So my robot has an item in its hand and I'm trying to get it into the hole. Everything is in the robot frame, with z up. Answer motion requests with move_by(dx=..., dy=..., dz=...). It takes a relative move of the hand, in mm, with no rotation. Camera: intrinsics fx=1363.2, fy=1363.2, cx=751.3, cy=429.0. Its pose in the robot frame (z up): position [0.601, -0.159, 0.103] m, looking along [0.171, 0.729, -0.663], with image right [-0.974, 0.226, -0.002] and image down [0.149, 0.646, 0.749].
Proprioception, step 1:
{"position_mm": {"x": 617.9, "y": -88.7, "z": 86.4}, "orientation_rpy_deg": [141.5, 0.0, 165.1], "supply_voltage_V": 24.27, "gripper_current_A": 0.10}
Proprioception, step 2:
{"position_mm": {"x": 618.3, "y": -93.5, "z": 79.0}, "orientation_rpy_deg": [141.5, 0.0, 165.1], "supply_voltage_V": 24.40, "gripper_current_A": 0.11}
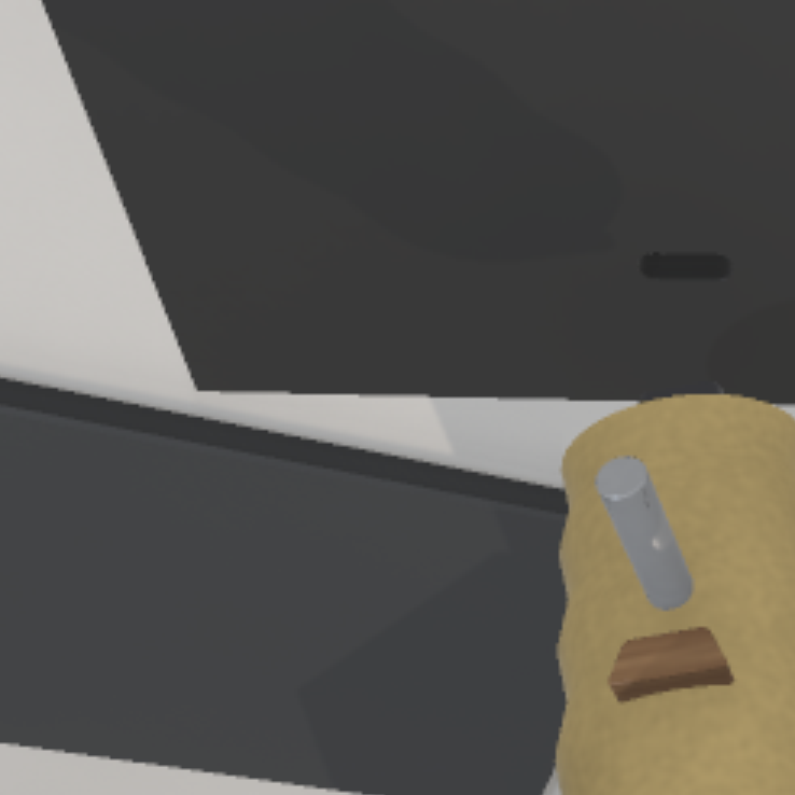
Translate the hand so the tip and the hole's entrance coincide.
move_by(dx=-1.2, dy=-4.0, dz=-7.6)
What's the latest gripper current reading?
0.11 A
